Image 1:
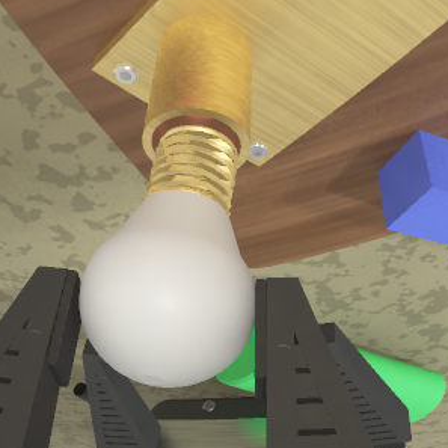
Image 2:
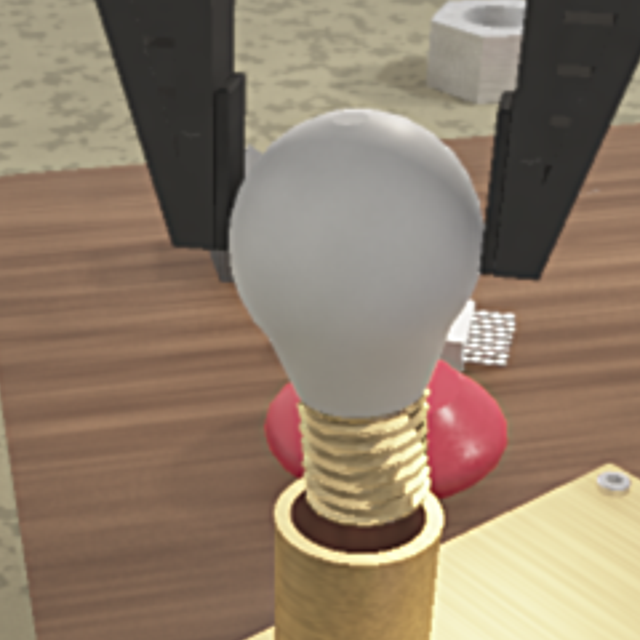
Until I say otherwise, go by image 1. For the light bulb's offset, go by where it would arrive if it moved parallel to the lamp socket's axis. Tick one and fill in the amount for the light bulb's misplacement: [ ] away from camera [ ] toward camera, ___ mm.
Toward camera, 1.2 mm
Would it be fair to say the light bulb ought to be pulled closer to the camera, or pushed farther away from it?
pushed
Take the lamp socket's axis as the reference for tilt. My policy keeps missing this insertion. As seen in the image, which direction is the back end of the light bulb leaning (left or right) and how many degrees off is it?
Left, 5 degrees
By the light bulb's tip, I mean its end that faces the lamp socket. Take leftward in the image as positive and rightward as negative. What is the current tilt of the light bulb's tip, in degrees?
-5°
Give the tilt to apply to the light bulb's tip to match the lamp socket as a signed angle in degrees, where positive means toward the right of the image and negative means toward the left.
-5°
